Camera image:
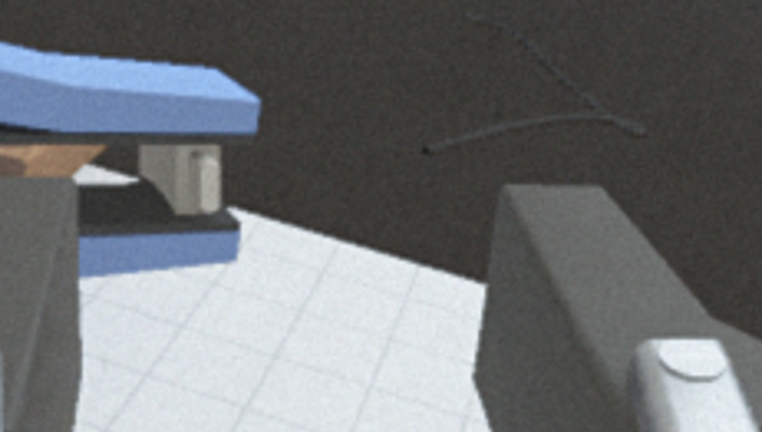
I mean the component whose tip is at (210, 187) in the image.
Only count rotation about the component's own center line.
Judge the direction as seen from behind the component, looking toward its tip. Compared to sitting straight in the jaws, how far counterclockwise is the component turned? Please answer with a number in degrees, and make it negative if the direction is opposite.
-7
